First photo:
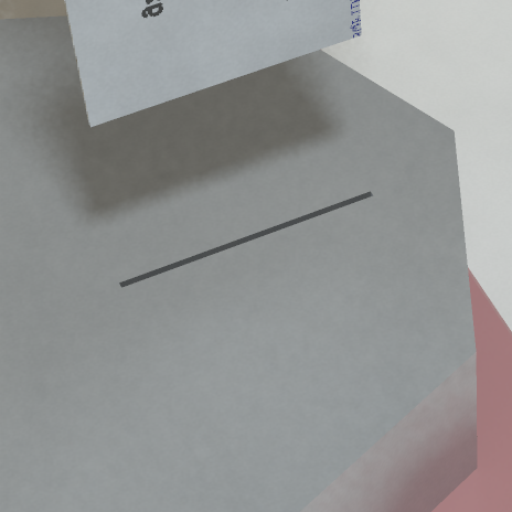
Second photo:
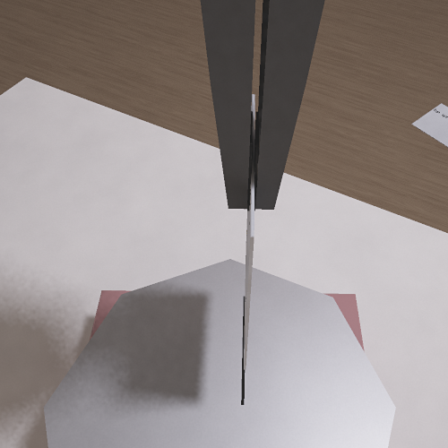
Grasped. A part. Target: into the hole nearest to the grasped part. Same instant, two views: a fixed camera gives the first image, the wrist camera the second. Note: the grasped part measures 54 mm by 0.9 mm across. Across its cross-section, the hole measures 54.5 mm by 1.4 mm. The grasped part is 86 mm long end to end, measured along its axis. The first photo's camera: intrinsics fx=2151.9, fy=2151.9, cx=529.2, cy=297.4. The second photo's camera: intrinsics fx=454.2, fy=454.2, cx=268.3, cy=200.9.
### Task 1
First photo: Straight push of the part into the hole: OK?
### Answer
Yes. It's lined up and straight, so guide it straight in.
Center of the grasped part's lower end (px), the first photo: [228, 79]
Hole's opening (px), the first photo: [248, 238]
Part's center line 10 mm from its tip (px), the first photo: [223, 39]
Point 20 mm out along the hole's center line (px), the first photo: [239, 169]
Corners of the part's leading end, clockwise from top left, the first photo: [96, 122], [352, 35], [354, 38], [97, 125]
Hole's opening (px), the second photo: [243, 346]
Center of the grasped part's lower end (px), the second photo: [245, 304]
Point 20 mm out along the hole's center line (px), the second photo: [244, 328]
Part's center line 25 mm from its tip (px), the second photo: [247, 272]
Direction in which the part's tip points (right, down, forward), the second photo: [-0.06, 0.64, 0.76]
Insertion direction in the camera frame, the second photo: [-0.06, 0.64, 0.76]
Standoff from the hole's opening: 43.8 mm
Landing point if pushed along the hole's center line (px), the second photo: [243, 346]
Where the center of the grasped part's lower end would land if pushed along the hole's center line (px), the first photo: [248, 238]
